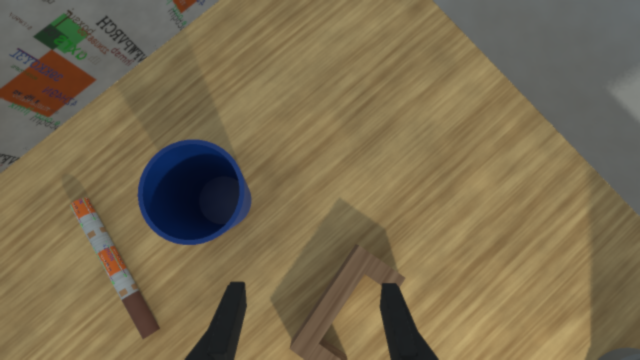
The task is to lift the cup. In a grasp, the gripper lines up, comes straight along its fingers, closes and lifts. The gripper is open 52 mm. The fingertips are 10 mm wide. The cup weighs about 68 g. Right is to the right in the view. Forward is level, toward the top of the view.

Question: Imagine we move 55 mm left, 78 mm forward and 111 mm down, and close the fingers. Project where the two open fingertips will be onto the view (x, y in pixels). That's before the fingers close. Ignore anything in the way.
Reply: (197, 150) and (272, 151)

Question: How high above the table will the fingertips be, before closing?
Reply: 108 mm

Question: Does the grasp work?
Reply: No
